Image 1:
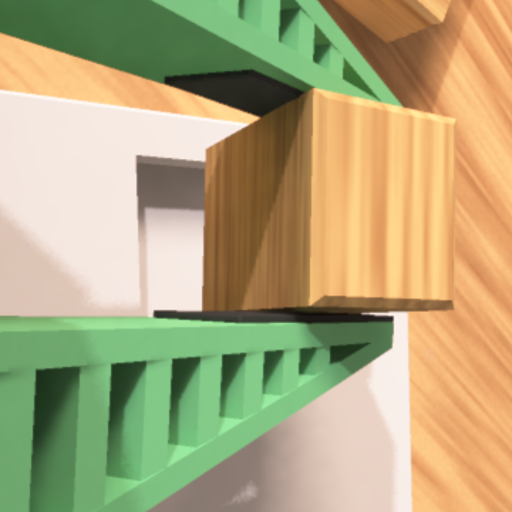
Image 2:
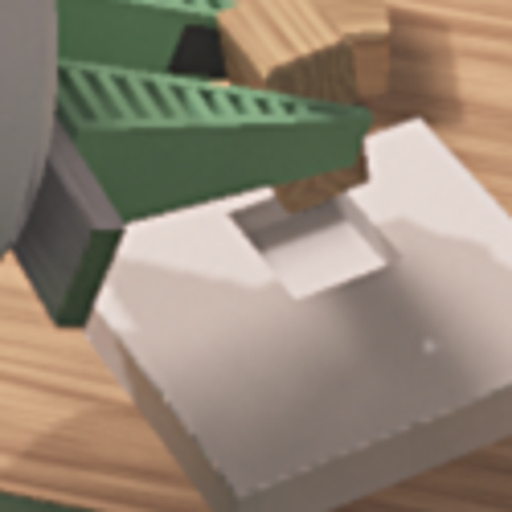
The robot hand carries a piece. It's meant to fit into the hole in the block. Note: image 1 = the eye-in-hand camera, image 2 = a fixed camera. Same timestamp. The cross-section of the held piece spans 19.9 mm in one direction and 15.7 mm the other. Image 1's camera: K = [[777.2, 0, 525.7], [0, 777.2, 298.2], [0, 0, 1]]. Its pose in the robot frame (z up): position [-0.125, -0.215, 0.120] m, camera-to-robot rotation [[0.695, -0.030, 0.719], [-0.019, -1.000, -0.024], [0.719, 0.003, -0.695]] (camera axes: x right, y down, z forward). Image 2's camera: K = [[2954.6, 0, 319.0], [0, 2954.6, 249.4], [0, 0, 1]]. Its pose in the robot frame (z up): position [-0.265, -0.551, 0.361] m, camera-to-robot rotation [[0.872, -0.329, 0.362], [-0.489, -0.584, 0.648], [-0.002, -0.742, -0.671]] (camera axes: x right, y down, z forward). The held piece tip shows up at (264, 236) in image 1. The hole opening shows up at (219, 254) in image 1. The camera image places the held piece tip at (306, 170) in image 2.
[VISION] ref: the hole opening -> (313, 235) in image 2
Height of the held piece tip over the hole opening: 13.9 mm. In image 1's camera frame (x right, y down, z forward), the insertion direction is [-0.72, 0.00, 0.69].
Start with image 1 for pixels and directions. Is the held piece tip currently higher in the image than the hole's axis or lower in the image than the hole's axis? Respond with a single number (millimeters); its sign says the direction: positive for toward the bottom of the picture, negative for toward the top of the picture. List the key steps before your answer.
Tip at (264, 236), hole at (219, 254)
Gap along the axis ≈ 13.9 mm
Pushed straight in, it lands at (216, 241)
Its miss has a component of 13.2 px toward the top of the picture
Scale that way ≈ 7.13 px/mm
Offset = 13.2 / 7.13 = 1.9 mm
=> -1.9
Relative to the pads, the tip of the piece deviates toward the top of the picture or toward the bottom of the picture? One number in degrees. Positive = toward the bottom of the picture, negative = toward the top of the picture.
3
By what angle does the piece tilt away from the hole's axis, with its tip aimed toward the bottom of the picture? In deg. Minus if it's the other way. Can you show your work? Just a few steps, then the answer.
Tip at (264, 236)
30 mm back along its center line: (379, 207)
If it were straight, that would be at (407, 220)
The difference has a component of 15.2 px toward the top of the picture
At about 10.06 px/mm, that's 15.2 / 10.06 = 1.5 mm
Its tail end leans asin(1.5 / 30) = 3° that way, so its tip points toward the bottom of the picture
=> 3
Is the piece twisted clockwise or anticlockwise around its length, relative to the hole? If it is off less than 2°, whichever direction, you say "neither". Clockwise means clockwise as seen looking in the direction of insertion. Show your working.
Across its tip, its midline runs from (263, 306) to (266, 167)
Matched to the hole, that would run from (267, 306) to (261, 166)
So it's rolled about 4° clockwise
=> Clockwise
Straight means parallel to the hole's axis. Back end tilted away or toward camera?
toward
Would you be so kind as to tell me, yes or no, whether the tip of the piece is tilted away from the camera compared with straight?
Yes
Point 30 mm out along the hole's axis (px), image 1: (336, 245)
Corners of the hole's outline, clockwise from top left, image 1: (135, 154), (287, 169), (292, 340), (141, 352)
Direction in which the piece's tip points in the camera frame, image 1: [-0.64, 0.03, 0.77]
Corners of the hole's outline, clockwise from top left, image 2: (225, 213), (331, 174), (404, 257), (295, 299)
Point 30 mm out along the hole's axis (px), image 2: (313, 103)
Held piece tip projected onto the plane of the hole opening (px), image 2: (306, 230)
